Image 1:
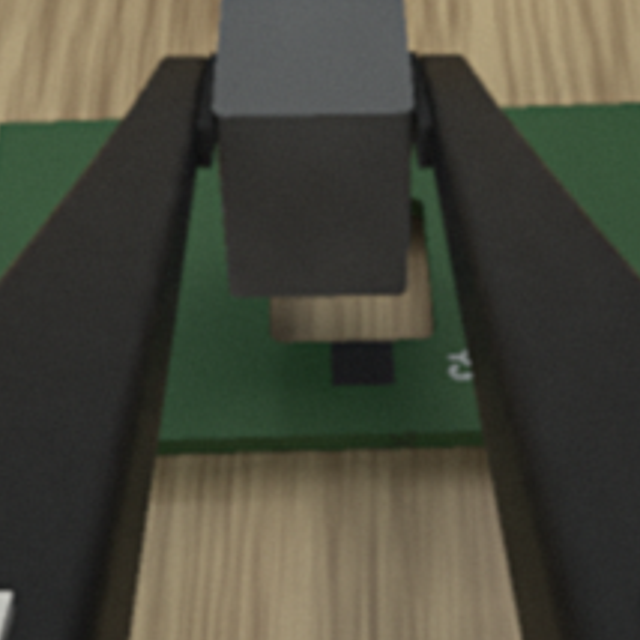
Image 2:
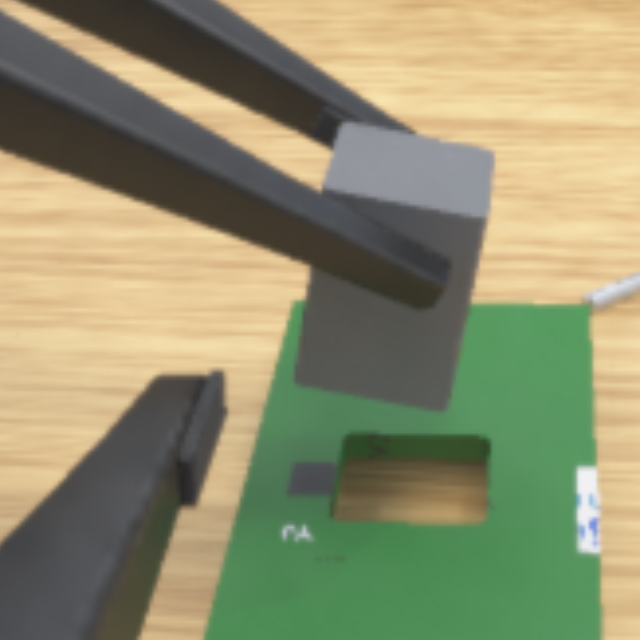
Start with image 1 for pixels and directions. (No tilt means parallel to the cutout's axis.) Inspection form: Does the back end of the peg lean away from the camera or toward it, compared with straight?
The back end leans 11° away from the camera.
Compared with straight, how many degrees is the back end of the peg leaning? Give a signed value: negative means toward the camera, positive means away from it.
+11°
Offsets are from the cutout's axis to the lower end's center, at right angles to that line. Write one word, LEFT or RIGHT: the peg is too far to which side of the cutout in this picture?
LEFT
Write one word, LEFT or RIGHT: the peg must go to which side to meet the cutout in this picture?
RIGHT
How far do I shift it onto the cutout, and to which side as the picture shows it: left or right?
4.4 mm to the right
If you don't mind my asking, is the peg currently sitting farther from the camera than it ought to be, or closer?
closer
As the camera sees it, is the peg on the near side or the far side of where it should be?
the near side
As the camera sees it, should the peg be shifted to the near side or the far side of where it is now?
the far side
